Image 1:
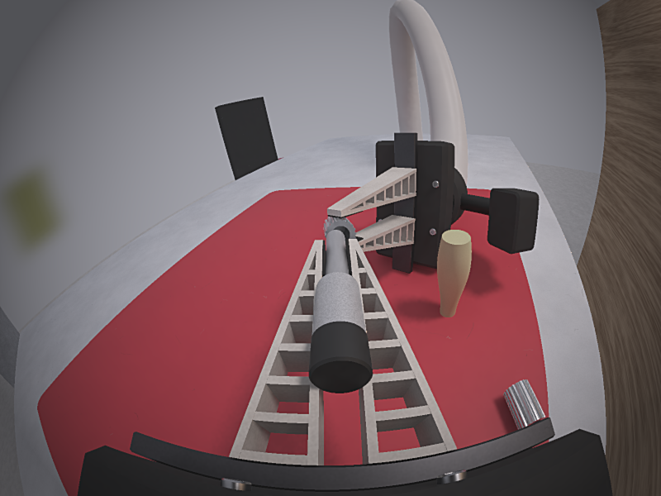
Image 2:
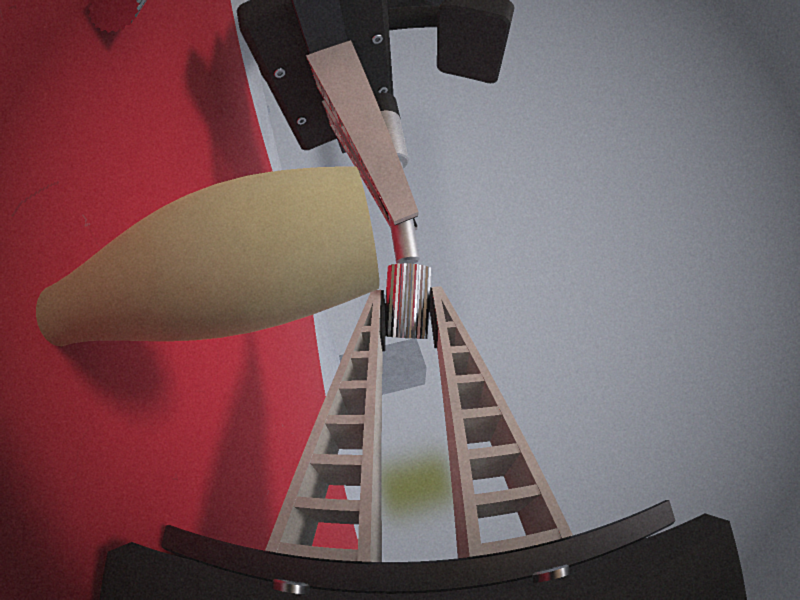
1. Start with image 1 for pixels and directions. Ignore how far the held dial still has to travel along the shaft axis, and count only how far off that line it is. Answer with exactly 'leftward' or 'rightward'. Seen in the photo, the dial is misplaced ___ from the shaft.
rightward

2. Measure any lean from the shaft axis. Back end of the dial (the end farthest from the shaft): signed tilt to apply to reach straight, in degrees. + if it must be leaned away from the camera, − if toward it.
-12°

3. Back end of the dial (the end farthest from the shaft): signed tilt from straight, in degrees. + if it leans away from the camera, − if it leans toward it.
12°

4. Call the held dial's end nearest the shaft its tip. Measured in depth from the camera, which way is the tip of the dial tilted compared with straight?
Toward the camera

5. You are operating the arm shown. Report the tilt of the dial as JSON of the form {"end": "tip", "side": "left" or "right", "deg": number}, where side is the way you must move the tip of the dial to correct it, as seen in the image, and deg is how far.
{"end": "tip", "side": "left", "deg": 4}
